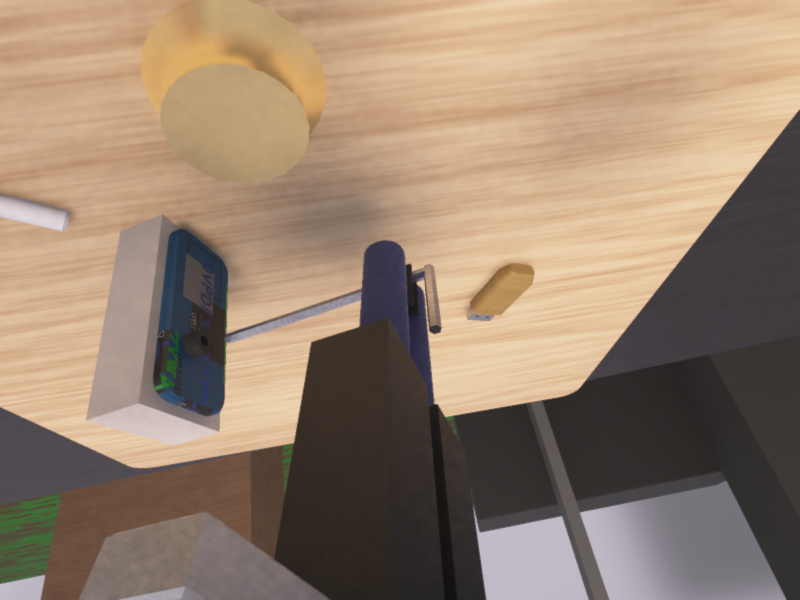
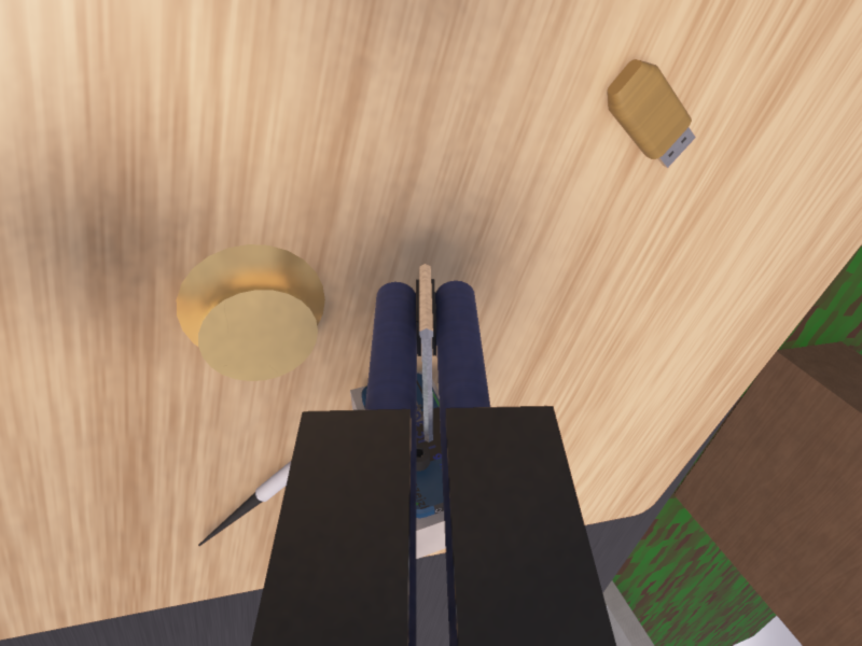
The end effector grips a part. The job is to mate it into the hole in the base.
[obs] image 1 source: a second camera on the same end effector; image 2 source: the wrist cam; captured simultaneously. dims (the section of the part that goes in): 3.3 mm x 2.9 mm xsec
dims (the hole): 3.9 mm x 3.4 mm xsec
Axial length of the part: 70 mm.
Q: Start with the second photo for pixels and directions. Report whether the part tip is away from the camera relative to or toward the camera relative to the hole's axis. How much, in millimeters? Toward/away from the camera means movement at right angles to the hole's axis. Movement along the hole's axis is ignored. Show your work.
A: The second photo: tip at (428, 438), hole at (418, 452)
The first photo: tip at (226, 339), hole at (205, 340)
Let g be the gap along the axis, d the offset away from the second photo's camera, and s the offset to the right in the second photo
s ≈ 3.6 mm
In the second photo it looks 4.5 mm out along the axis: 0.61 g + 0.79 d - 0.01 s = 4.5
In the first photo it looks 6.0 mm out along the axis: 0.83 g + 0.45 d + 0.32 s = 6.0
Solving: g = 4.7 mm, d = 2.1 mm
Final answer: Away, 2.1 mm
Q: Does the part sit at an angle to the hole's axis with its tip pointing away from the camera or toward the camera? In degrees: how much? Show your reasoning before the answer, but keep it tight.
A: Tip at (428, 438)
50 mm back along its center line: (426, 326)
If it were straight, that would be at (428, 323)
The difference has a component of 3.0 px toward the camera
At about 2.24 px/mm, that's 3.0 / 2.24 = 1.3 mm
Its tail end leans asin(1.3 / 50) = 1° that way, so its tip points away from the camera
Final answer: Away, 1 deg
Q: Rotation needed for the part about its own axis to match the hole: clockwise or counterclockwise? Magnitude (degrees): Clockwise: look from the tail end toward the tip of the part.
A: Unclear from this view: somewhere between 4 deg clockwise and 25 deg counterclockwise. A closer look or another angle would help.
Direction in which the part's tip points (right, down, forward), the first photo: [-0.93, 0.30, 0.23]
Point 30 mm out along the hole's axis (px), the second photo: (417, 391)
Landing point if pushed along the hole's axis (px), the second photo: (428, 447)
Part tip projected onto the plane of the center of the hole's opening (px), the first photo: (214, 343)
